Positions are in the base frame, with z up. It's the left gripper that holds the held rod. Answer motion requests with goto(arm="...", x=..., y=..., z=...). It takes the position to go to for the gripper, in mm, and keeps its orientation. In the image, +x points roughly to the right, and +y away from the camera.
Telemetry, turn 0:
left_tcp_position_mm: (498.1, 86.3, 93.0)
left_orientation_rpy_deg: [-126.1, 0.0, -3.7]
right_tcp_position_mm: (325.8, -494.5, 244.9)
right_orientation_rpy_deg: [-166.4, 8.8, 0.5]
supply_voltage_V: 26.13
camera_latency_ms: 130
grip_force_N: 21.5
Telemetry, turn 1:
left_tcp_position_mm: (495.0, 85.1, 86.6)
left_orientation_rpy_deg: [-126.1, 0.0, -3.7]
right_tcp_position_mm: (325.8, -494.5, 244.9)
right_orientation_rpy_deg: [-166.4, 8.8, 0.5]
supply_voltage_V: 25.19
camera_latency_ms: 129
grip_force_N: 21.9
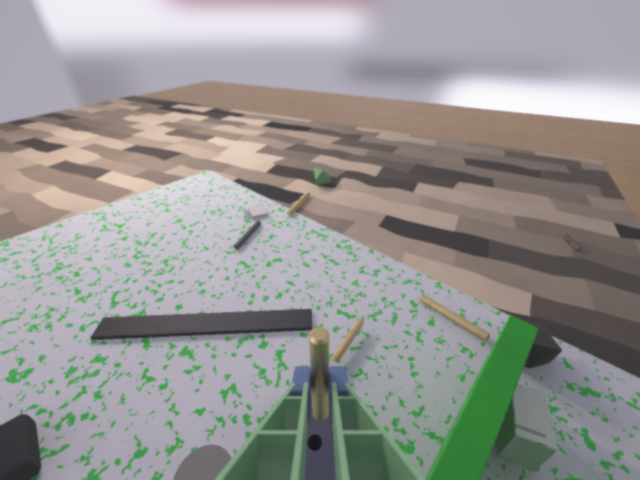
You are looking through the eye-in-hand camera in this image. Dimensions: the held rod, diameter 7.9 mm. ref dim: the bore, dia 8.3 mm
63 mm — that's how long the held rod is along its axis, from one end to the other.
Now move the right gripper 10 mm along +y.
goto(arm="right", x=325.8, y=-484.5, z=244.9)
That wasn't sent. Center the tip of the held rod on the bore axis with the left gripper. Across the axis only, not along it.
goto(arm="left", x=491.8, y=83.4, z=86.6)
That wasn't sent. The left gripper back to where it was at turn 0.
goto(arm="left", x=498.1, y=86.3, z=93.0)
